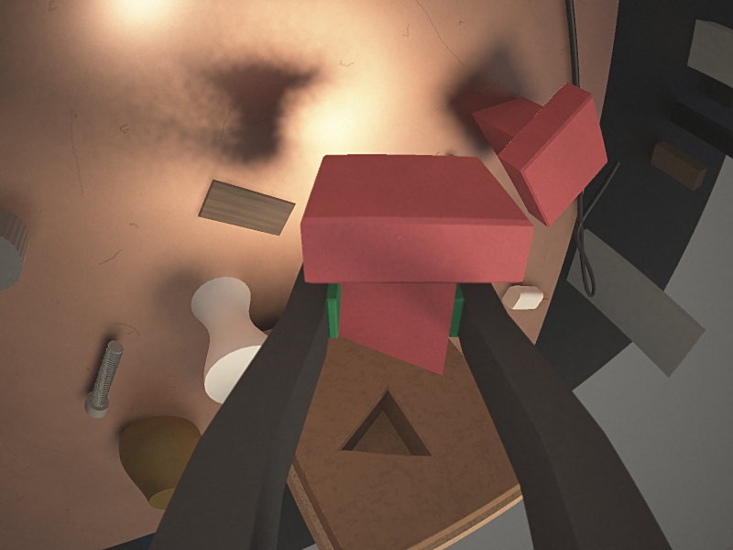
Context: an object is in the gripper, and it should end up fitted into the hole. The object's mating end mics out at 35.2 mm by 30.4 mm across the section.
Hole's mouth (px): (387, 429)
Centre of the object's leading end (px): (401, 334)
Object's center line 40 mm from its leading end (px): (408, 212)
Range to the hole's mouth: 17.6 cm
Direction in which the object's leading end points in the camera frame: [0.00, 0.84, 0.54]
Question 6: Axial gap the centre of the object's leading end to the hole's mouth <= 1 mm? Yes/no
No
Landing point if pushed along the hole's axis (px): (378, 429)
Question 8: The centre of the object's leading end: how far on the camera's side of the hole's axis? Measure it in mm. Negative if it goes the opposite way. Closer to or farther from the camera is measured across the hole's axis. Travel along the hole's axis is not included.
1.0
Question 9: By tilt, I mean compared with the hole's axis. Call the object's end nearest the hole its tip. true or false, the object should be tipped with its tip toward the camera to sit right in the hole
false
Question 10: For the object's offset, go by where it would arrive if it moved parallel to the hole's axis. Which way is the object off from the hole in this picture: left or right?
left
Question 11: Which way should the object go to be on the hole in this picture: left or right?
right
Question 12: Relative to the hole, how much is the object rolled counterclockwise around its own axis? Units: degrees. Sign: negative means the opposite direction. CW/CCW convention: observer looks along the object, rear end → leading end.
-28
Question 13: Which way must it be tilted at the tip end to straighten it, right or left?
left
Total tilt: 9°
